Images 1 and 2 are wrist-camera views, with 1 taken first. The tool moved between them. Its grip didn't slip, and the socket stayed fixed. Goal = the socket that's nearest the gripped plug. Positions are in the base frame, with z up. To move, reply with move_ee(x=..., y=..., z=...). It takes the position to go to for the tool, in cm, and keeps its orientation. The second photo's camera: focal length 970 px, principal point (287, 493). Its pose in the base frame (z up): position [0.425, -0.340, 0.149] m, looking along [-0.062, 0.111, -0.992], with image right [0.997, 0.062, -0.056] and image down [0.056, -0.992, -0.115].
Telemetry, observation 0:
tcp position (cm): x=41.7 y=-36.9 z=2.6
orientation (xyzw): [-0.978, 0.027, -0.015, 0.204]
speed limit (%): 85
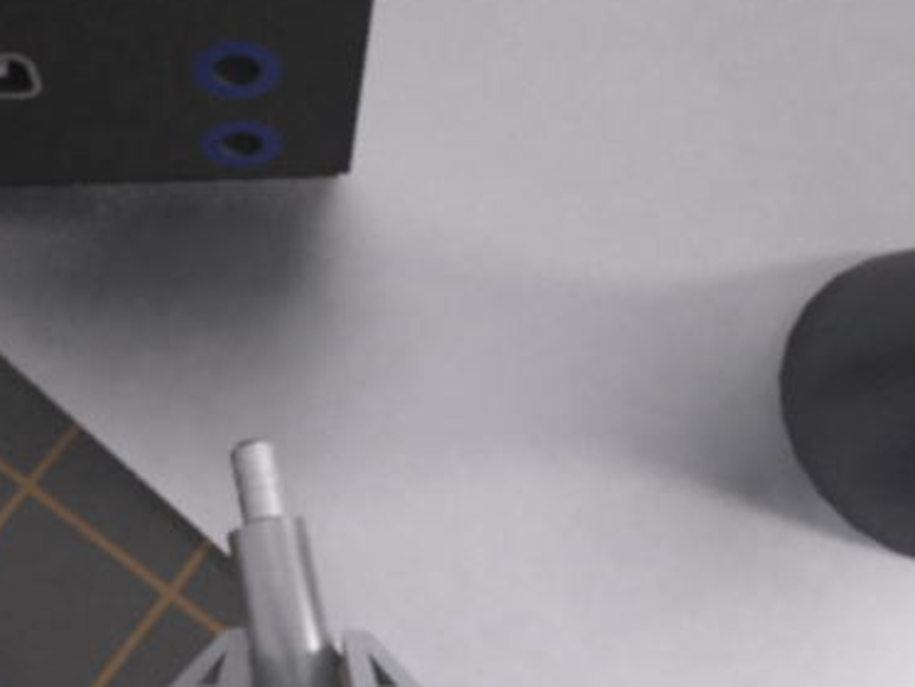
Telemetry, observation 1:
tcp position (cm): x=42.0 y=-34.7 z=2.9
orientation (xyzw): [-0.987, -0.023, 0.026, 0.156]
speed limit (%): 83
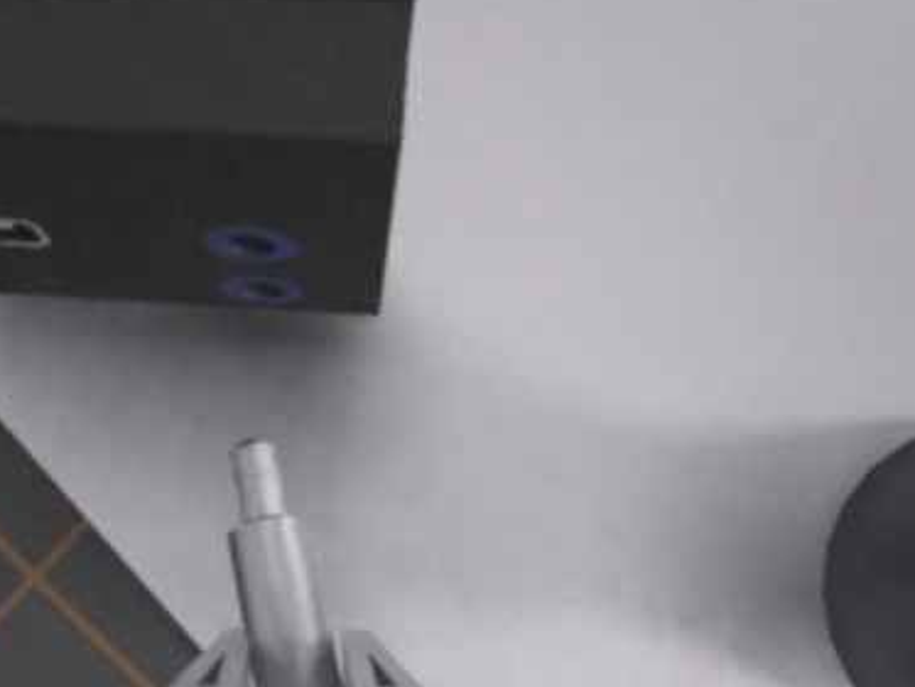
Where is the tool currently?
x=42.0 y=-34.7 z=2.9

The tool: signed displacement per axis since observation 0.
x=0.3 y=2.2 z=0.3
